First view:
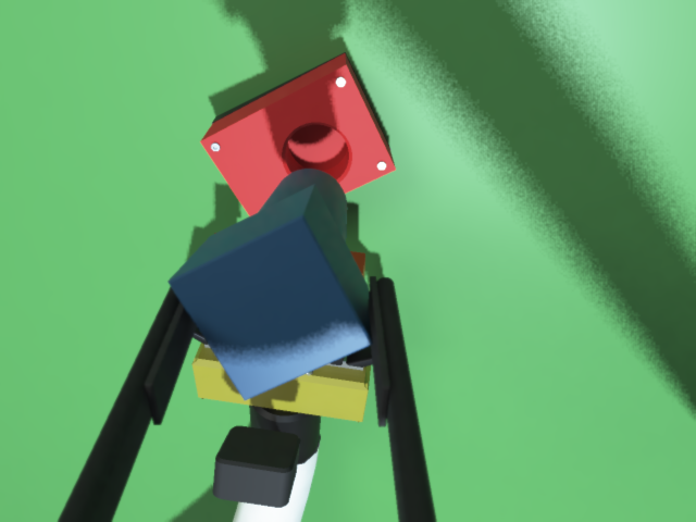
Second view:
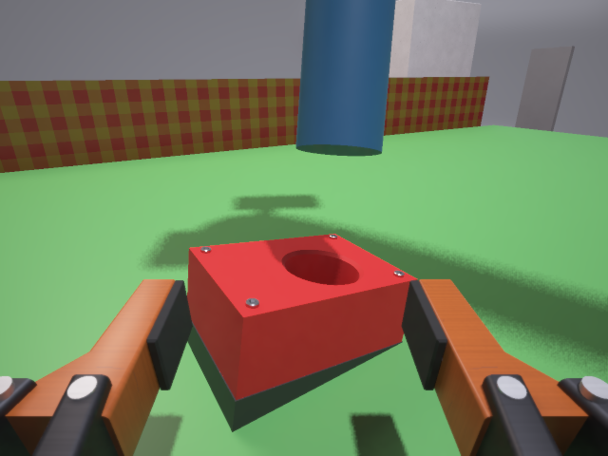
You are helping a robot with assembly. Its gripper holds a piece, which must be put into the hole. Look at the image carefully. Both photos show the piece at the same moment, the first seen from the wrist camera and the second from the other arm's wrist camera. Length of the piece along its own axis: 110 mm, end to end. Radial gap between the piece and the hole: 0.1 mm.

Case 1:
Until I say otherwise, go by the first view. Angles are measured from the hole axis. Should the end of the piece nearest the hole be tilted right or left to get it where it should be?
left
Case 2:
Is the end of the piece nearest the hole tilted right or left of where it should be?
right
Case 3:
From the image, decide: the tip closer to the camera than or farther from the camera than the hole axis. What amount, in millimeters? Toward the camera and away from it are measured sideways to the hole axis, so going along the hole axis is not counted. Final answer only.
Farther, 4 mm
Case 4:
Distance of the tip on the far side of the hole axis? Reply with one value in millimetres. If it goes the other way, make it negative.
4
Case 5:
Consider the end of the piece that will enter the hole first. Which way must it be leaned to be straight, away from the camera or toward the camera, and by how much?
Toward the camera, 12°
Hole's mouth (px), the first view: (317, 157)
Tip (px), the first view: (309, 206)
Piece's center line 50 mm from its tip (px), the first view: (298, 239)
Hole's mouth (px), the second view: (322, 265)
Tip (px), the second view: (338, 150)
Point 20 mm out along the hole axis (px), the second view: (329, 220)
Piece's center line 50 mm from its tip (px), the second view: (349, 9)
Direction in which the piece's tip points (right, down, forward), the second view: [-0.07, 0.99, 0.09]
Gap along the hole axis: 48 mm
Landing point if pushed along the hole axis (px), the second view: (319, 269)
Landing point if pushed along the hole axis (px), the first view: (313, 165)
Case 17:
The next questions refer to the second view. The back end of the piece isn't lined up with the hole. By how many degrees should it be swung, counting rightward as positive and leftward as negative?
+5°
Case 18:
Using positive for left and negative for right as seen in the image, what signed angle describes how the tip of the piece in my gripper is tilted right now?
-5°
